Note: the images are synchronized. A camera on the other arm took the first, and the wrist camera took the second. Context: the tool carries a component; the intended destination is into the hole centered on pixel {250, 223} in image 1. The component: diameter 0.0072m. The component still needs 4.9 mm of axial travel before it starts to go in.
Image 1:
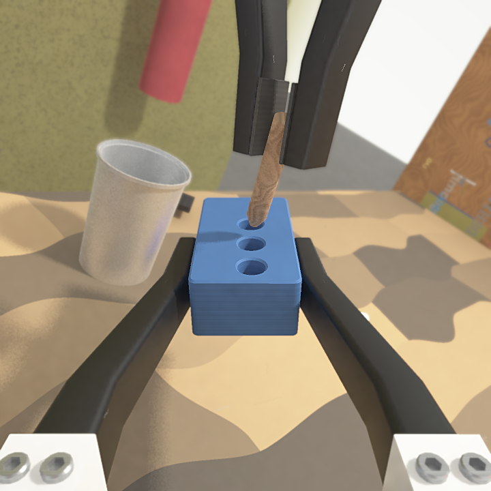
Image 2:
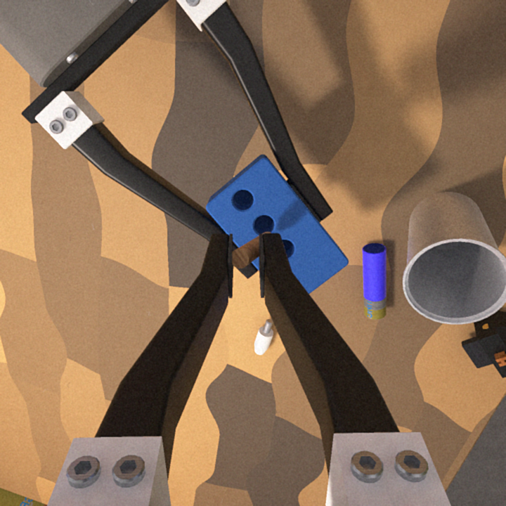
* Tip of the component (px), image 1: (253, 224)
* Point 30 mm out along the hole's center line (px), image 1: (251, 147)
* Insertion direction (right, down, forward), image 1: [0.00, 0.86, 0.51]
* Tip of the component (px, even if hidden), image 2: (270, 238)
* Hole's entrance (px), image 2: (284, 249)
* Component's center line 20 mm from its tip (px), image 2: (257, 246)
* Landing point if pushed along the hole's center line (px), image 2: (269, 235)
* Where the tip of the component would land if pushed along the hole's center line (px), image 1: (253, 235)
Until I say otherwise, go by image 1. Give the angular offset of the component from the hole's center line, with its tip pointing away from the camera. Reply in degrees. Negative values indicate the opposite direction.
14
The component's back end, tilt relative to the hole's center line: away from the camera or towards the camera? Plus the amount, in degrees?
14° towards
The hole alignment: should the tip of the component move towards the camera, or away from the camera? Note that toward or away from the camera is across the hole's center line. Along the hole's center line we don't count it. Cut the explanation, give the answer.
Away
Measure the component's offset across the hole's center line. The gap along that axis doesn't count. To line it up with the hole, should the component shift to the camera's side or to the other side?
the other side
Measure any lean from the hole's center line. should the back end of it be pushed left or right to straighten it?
left
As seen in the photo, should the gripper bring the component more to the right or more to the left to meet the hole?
It should bring it more to the left.
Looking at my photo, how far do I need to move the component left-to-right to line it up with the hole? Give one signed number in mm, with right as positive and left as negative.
-1.2 mm
